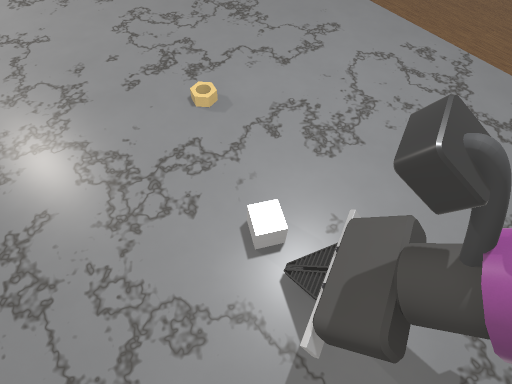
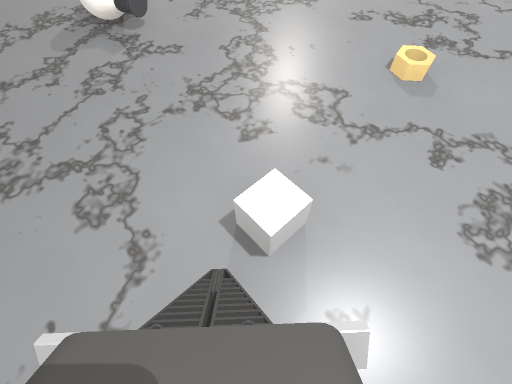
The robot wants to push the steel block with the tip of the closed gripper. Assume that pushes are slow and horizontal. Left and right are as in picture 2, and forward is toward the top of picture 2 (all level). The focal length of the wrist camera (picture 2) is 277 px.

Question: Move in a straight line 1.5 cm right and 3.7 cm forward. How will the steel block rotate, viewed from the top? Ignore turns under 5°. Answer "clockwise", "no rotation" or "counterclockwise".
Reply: clockwise

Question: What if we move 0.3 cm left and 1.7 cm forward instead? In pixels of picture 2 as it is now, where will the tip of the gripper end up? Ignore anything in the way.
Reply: (217, 250)

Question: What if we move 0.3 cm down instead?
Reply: (220, 280)
